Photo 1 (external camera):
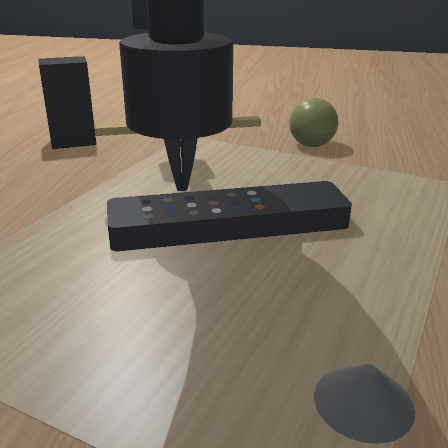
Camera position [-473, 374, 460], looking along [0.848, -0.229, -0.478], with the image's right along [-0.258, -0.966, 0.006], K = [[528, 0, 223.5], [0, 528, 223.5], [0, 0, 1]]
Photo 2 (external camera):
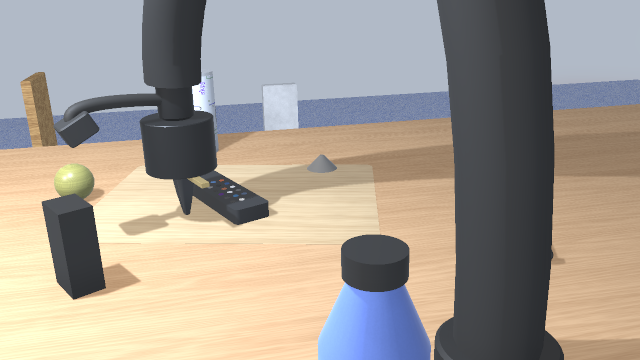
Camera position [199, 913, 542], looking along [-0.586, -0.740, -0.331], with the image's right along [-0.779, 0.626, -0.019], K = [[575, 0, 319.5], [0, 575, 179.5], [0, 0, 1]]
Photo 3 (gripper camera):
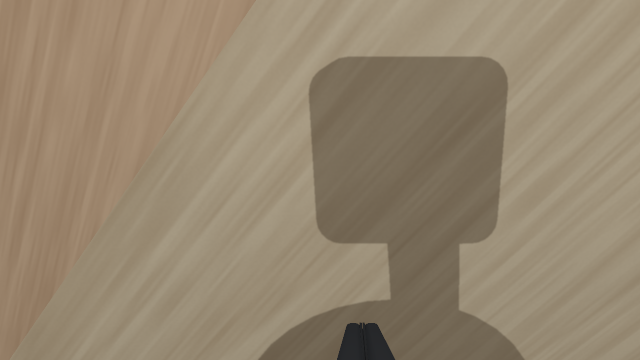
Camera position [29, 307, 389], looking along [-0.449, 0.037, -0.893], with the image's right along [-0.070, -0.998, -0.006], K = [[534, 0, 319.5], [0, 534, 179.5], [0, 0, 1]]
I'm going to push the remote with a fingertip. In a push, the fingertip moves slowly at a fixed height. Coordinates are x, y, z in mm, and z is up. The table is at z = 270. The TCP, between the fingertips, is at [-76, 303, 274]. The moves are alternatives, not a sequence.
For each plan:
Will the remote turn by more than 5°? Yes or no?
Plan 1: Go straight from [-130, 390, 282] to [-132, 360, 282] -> No
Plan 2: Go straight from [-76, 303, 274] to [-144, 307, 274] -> Yes
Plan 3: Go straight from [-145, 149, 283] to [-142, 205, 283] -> No
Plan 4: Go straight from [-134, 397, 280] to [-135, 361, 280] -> No
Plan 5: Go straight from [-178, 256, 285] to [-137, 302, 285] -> Yes
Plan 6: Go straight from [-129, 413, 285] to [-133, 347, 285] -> No
